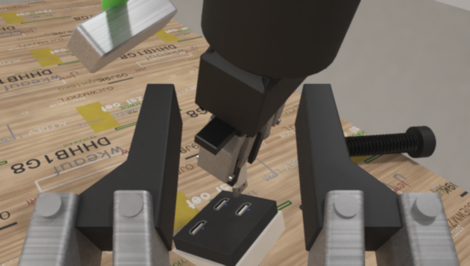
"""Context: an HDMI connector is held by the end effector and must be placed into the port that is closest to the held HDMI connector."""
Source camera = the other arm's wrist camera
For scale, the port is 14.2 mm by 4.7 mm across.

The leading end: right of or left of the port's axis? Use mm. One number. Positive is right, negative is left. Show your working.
Leading end at (239, 191), port at (242, 208)
Gap along the axis ≈ 15.6 mm
Pushed straight in, it lands at (243, 208)
Its miss has a component of 0.9 px right
Scale that way ≈ 1.37 px/mm
Offset = 0.9 / 1.37 = 0.7 mm
Answer: 0.7
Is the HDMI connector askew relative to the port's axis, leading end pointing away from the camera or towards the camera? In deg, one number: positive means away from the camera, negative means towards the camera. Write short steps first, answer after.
If it were straight, the HDMI connector would be seen about 58° from end-on
It's seen about 50° from end-on
Its rear end leans 58 - 50 = 8° towards the camera, so its leading end points away from the camera
Answer: 8
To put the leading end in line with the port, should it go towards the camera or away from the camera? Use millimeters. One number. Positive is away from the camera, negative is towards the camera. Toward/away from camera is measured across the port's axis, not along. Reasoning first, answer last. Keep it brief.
Leading end at (239, 191), port at (242, 208)
Gap along the axis ≈ 15.6 mm
Pushed straight in, it lands at (243, 208)
Its miss has a component of 0.4 px towards the camera
Scale that way ≈ 0.79 px/mm
Offset = 0.4 / 0.79 = 0.5 mm
Answer: 0.5
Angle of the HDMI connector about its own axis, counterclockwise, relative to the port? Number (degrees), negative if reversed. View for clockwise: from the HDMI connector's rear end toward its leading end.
-3
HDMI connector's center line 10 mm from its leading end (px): (238, 180)
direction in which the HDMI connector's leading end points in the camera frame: [0.12, 0.84, 0.53]
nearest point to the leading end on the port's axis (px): (238, 190)
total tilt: 8°
